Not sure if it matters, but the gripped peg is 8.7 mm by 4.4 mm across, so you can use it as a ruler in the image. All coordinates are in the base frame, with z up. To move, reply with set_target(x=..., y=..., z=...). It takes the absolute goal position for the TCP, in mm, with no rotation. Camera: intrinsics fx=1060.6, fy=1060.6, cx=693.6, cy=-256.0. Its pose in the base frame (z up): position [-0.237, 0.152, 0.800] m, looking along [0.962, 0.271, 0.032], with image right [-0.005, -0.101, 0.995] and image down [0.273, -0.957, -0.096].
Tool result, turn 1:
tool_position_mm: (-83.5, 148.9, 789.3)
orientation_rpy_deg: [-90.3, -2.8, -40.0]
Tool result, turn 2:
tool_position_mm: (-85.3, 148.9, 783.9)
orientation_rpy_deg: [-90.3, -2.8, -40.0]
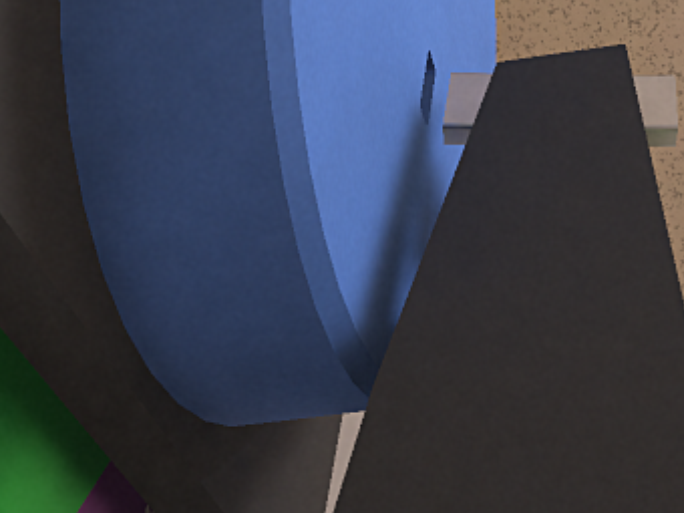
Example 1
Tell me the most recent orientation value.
[-90.3, -2.8, -40.0]

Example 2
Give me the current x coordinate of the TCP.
-85.3 mm

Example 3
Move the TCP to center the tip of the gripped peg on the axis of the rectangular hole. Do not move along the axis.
set_target(x=-85.9, y=151.7, z=783.9)
